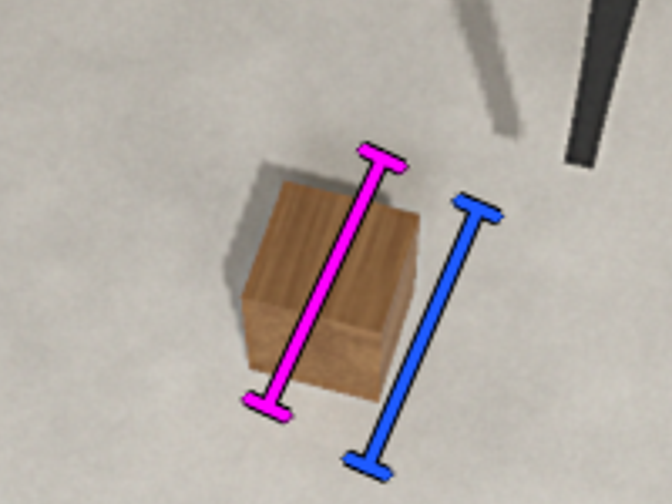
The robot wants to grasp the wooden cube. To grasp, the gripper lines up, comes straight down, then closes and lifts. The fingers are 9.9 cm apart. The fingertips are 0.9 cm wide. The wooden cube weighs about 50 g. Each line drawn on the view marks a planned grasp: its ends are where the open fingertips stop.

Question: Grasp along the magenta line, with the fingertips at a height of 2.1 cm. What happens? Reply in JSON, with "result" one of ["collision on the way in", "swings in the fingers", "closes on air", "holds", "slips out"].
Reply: {"result": "holds"}
